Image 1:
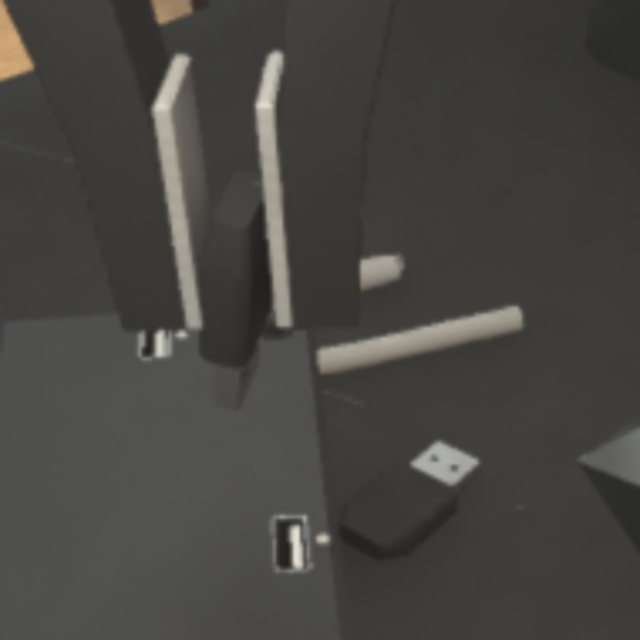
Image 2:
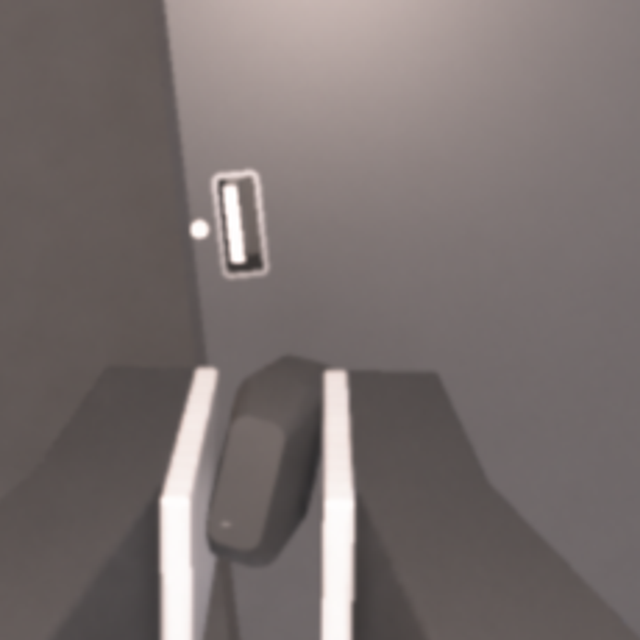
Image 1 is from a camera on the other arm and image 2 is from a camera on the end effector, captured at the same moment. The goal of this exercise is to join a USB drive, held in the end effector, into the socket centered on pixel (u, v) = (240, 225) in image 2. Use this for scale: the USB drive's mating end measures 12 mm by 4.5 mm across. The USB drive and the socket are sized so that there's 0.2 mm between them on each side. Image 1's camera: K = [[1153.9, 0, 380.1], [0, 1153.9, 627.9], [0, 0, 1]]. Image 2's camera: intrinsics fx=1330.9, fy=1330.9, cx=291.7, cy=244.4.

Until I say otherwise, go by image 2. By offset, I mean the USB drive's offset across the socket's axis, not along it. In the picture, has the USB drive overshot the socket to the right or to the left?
It has overshot to the right.

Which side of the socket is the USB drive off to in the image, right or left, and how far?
Right, 8.7 mm

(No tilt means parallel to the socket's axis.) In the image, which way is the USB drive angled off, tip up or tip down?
Tip down

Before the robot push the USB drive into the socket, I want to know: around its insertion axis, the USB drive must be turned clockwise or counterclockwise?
Counterclockwise

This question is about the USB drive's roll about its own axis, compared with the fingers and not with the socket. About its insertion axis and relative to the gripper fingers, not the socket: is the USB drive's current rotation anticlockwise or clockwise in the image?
clockwise

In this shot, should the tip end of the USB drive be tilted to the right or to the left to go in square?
It should be tilted to the left.

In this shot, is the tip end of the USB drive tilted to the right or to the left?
It's tilted to the right.

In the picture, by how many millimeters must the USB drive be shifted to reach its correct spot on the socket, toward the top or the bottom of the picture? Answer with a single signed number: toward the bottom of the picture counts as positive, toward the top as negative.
-20.7 mm

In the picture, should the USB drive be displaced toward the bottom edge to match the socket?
No

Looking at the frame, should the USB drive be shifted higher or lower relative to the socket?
Higher
